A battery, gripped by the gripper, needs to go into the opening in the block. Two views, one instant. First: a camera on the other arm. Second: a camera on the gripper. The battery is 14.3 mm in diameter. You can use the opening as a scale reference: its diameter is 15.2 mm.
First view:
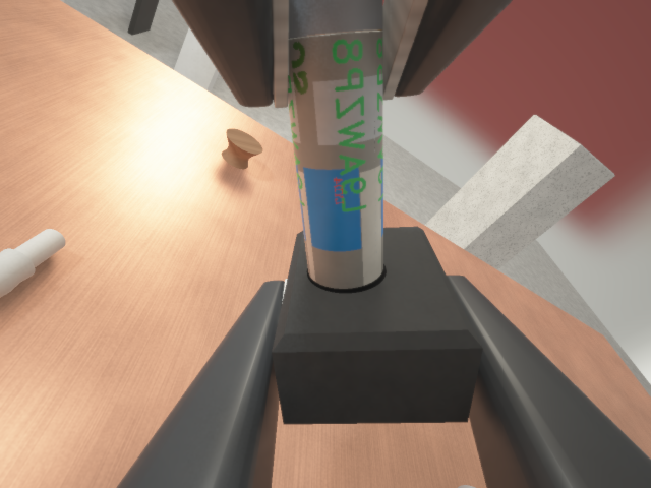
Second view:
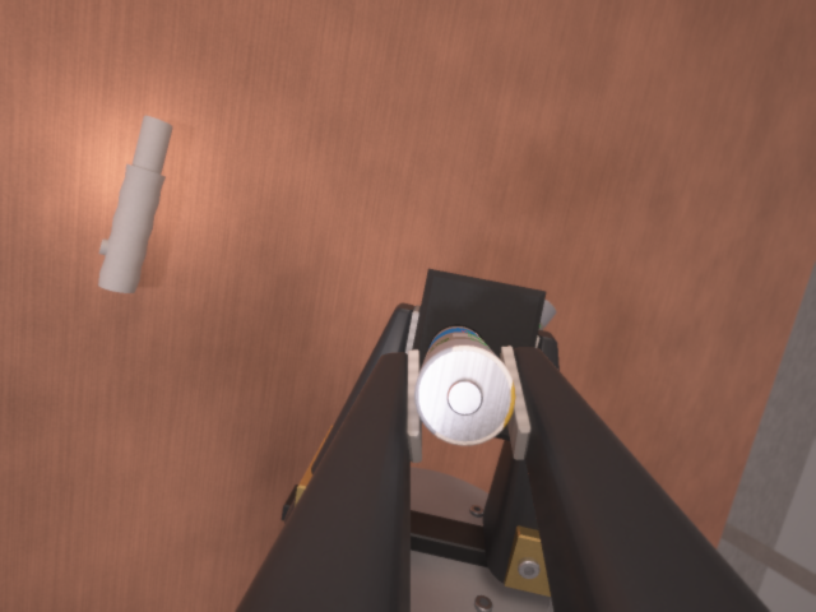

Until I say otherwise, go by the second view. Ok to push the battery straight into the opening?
Yes. It's lined up and straight, so guide it straight in.
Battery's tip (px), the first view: [345, 268]
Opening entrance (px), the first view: [346, 270]
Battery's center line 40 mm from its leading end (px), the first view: [330, 23]
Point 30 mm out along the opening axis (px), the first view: [341, 102]
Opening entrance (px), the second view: [457, 354]
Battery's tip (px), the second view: [457, 354]
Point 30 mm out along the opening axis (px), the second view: [465, 373]
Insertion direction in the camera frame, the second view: [0.06, -0.01, 1.00]
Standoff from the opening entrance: 0.3 mm
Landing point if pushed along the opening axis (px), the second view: [457, 354]
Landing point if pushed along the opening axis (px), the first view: [345, 269]

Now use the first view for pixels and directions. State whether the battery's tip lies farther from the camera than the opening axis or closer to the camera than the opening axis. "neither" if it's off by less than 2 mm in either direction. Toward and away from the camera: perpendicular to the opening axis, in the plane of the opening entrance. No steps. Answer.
neither
